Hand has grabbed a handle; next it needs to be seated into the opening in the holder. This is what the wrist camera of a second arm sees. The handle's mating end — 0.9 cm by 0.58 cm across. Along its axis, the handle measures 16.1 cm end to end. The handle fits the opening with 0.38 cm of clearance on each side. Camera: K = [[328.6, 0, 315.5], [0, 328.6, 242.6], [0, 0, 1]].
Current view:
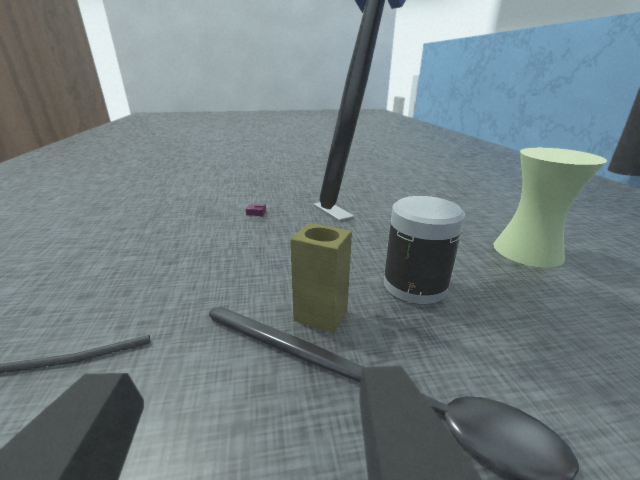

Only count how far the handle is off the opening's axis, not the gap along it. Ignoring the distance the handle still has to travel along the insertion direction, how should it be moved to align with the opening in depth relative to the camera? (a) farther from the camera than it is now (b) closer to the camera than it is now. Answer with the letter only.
b

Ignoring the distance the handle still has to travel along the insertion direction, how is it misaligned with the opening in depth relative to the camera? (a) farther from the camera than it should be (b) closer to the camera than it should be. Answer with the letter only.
a
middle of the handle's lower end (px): [326, 207]
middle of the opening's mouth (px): [321, 234]
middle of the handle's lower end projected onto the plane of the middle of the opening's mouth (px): [325, 218]

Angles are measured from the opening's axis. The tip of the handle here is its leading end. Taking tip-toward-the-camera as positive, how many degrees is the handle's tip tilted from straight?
-5 degrees

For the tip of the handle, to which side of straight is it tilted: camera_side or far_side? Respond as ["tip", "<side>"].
["tip", "far_side"]

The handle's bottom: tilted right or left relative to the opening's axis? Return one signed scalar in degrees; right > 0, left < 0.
-11

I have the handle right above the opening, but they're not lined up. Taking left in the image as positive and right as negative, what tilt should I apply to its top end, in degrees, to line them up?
11°
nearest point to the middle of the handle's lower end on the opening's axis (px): [322, 222]

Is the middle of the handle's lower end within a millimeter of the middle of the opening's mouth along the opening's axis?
no
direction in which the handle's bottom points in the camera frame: [-0.19, 0.82, 0.54]
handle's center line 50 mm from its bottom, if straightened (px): [328, 100]

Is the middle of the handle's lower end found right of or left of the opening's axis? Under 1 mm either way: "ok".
right

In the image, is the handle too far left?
No
